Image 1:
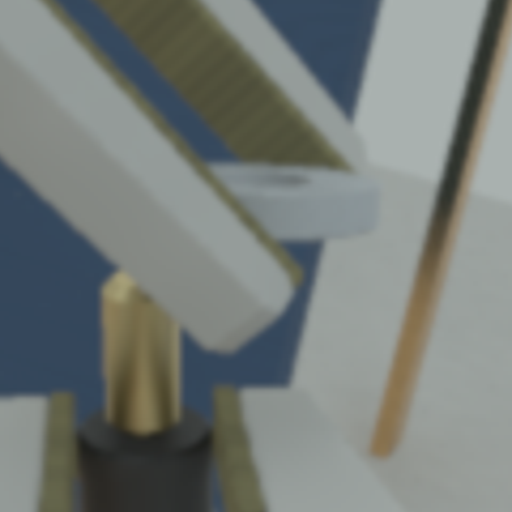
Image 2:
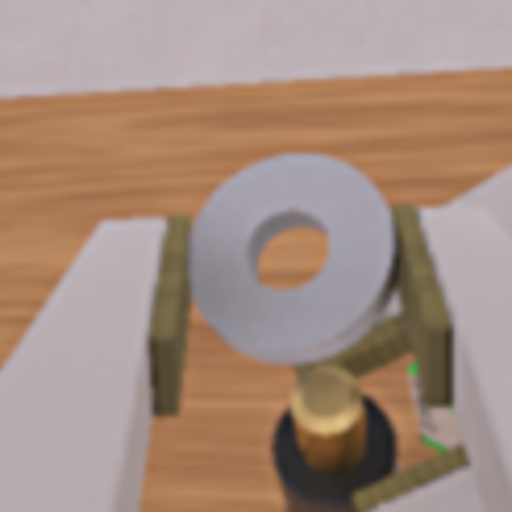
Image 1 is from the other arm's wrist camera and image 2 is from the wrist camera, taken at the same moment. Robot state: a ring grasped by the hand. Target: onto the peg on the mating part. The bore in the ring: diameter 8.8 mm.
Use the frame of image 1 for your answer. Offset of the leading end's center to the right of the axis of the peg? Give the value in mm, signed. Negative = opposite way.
+12
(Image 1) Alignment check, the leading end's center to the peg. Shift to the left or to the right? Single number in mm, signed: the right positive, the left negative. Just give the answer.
-12
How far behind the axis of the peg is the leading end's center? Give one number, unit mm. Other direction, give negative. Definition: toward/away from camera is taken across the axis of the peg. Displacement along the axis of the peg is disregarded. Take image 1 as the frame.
-2
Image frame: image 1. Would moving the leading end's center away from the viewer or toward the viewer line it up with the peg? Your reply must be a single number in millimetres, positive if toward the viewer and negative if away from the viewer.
-2
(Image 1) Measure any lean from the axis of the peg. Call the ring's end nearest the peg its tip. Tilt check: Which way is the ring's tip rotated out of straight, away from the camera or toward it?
The tip is rotated 10° toward the camera.
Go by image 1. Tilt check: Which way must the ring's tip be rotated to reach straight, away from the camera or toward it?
The tip must be rotated 10° away from the camera.
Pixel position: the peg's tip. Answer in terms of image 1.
(139, 277)
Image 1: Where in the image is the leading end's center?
(263, 221)
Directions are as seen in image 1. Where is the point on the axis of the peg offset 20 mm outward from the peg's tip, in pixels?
(132, 79)
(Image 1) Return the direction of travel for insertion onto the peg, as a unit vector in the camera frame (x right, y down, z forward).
[0.04, 0.91, 0.42]
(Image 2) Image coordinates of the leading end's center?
(298, 265)
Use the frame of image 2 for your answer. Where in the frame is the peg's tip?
(325, 395)
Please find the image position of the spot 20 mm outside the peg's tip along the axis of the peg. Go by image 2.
(313, 323)
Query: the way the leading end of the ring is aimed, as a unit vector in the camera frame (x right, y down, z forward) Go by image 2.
[0.31, 0.38, 0.87]
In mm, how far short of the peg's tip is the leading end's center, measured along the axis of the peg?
6 mm
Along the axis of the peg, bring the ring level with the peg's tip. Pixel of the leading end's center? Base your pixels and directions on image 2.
(302, 289)
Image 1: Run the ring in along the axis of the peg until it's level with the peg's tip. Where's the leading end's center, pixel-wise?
(263, 281)
